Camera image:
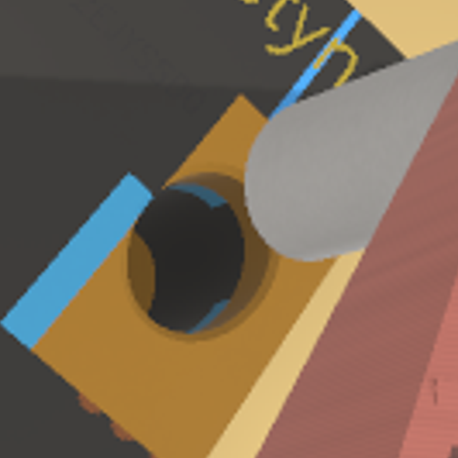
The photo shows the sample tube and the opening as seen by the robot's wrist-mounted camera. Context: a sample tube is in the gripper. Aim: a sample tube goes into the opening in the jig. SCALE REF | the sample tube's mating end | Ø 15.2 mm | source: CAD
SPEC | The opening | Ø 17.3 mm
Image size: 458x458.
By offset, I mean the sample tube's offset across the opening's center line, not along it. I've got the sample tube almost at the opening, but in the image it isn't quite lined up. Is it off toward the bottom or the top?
top
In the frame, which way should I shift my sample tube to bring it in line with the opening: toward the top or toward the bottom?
bottom
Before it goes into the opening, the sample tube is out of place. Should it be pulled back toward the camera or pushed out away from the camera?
Pushed out
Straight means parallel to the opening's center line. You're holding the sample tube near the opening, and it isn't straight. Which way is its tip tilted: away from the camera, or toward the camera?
toward
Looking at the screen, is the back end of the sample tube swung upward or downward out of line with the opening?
downward
